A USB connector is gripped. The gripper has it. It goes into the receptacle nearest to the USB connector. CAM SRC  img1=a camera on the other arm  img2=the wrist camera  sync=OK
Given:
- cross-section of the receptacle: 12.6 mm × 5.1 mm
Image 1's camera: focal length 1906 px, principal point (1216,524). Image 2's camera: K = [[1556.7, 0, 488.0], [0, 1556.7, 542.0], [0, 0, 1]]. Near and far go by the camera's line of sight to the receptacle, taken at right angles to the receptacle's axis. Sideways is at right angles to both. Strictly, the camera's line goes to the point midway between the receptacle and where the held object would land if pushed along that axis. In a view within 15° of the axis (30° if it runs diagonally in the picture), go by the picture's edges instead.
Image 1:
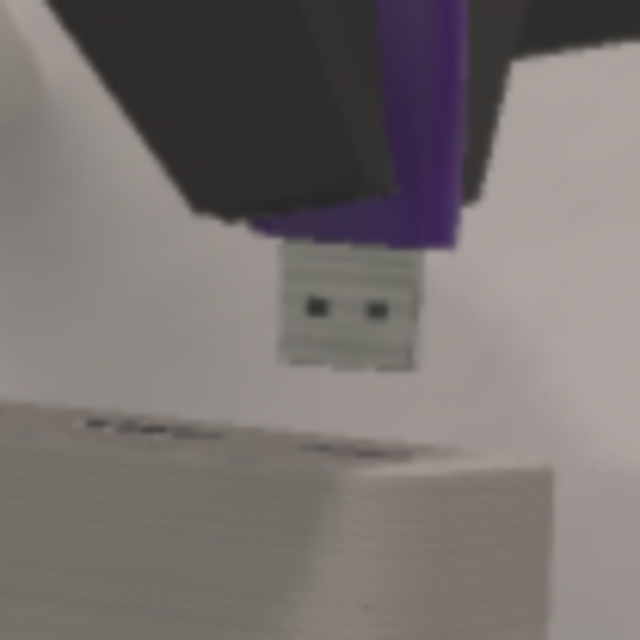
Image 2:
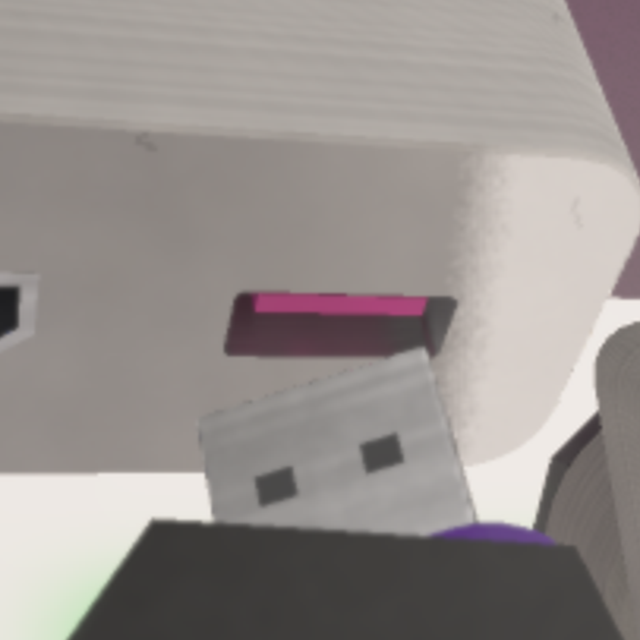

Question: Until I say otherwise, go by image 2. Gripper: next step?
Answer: Roll the USB connector 28° clockwise, as seen from its rear end. Move the USB connector 2 mm right and 4 mm farther from the camera. Then push it straight in.
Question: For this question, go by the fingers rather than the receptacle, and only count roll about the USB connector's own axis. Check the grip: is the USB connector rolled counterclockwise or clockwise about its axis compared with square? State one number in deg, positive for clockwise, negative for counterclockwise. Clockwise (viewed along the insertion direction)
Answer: -17
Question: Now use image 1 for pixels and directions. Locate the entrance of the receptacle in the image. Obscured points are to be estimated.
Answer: (356,452)
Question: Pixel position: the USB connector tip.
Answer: (350,367)
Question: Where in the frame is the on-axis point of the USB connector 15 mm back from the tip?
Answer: (355,212)
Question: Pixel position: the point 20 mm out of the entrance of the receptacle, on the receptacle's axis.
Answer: (363,242)
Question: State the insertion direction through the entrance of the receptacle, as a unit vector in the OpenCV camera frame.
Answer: [-0.08, 0.99, 0.10]
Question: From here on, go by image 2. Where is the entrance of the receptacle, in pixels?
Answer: (341,326)
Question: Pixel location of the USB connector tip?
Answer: (320,405)
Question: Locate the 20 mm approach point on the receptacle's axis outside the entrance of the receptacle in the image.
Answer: (417,631)
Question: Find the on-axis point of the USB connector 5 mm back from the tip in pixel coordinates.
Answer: (338,483)
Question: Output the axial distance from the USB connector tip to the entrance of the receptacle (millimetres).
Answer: 8 mm
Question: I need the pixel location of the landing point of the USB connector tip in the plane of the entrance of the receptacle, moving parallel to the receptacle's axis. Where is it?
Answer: (294,291)
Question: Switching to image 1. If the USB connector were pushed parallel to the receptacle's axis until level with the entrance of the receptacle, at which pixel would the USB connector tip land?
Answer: (347,448)
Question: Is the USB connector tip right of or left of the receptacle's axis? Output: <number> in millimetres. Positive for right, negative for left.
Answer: -1
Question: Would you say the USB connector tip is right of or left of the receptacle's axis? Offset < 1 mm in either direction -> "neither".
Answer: neither
